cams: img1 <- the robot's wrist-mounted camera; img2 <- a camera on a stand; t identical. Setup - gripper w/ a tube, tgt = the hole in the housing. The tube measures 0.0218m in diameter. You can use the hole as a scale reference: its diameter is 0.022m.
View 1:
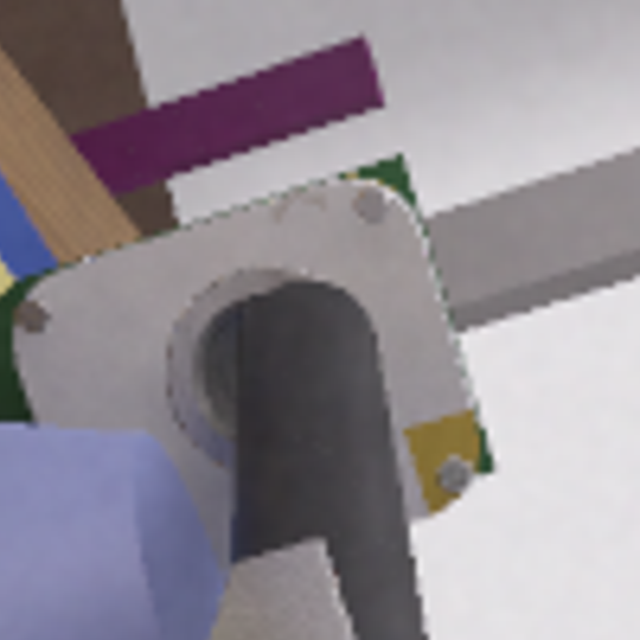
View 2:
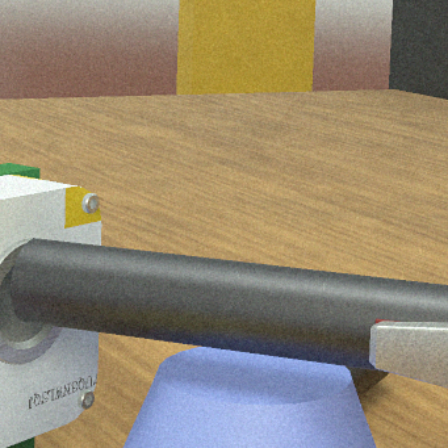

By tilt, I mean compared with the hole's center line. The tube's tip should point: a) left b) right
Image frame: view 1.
b
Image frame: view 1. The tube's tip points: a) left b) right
a
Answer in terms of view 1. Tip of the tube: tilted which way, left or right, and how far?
5° to the left
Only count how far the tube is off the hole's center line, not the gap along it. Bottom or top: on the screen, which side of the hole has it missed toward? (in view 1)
top
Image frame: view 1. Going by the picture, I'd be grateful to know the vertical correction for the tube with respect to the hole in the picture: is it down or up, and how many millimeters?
Down, 4.6 mm
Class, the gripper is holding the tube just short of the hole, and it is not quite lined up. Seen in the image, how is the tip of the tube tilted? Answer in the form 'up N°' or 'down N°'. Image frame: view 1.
up 15°
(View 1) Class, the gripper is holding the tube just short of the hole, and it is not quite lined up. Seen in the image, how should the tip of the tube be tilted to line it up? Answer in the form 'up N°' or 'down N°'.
down 15°
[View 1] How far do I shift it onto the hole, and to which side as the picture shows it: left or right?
5.9 mm to the left
